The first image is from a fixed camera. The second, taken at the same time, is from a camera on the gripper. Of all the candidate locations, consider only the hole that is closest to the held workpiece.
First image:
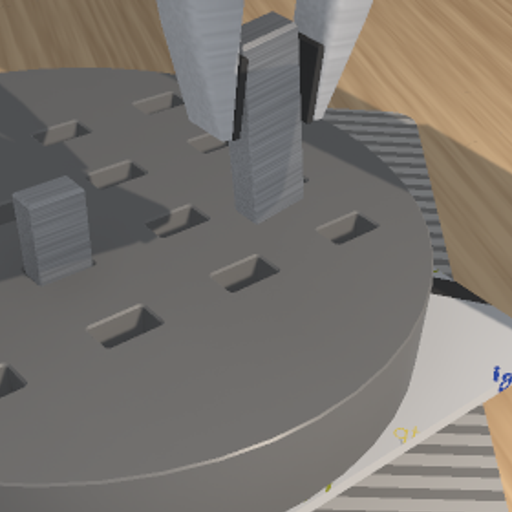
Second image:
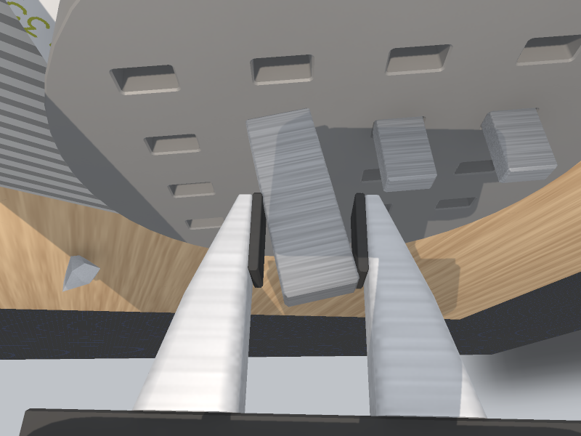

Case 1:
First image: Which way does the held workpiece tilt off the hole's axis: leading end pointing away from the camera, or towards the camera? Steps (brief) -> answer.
Leading end at (270, 206)
30 mm back along its center line: (262, 94)
If it were straight, that would be at (276, 88)
The difference has a component of 5.3 px towards the camera
At about 2.01 px/mm, that's 5.3 / 2.01 = 2.6 mm
Its tail end leans asin(2.6 / 30) = 5° that way, so its leading end points away from the camera
Answer: away

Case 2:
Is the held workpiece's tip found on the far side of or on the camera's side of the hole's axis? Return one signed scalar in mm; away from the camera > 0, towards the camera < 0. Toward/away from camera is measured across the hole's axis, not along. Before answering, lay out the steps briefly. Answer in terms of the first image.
The first image: leading end at (270, 206), hole at (245, 272)
The second image: leading end at (277, 122), hole at (282, 70)
Let g be the gap along the axis, d the offset away from the first image's camera, and s the offset to the right in the first image
s ≈ 5.7 mm
In the first image it looks 16.5 mm out along the axis: 0.82 g + 0.58 d - 0.01 s = 16.5
In the second image it looks -2.4 mm across the axis (right is positive): -0.68 d - 0.73 s = -2.4
Solving: g = 22.0 mm, d = -2.6 mm
Answer: -2.6

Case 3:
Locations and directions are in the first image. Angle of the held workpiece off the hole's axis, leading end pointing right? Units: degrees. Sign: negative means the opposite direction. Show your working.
Leading end at (270, 206)
30 mm back along its center line: (262, 94)
If it were straight, that would be at (276, 88)
The difference has a component of 13.8 px left
At about 4.47 px/mm, that's 13.8 / 4.47 = 3.1 mm
Its tail end leans asin(3.1 / 30) = 6° that way, so its leading end points right
Answer: 6

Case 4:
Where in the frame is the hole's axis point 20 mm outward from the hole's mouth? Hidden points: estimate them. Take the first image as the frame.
(247, 206)

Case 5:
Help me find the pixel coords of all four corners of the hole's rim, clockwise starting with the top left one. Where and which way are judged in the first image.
(210, 274), (257, 254), (279, 270), (231, 291)

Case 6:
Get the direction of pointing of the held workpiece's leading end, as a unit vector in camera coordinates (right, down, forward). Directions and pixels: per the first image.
[0.03, 0.63, 0.78]

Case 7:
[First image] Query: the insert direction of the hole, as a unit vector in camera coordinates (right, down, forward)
[-0.07, 0.69, 0.72]

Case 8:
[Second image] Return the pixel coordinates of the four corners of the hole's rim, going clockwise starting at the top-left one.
(251, 60), (312, 55), (311, 79), (254, 83)

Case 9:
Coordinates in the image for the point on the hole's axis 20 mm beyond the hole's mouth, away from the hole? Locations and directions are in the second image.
(288, 128)

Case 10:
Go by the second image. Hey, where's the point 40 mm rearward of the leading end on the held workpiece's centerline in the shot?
(316, 271)

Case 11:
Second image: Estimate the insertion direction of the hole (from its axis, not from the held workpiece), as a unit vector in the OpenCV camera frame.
[-0.08, -0.89, 0.44]

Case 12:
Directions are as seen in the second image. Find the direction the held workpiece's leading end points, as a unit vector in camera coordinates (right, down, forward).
[-0.21, -0.88, 0.43]

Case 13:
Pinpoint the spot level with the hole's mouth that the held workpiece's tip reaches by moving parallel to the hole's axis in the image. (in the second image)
(272, 55)

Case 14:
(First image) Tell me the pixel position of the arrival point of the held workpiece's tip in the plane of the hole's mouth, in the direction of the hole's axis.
(266, 279)

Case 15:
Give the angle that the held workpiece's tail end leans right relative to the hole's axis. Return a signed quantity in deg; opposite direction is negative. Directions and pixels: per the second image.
8

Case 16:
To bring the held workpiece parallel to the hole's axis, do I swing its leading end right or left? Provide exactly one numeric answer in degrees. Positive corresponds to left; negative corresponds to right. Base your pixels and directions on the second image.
-8
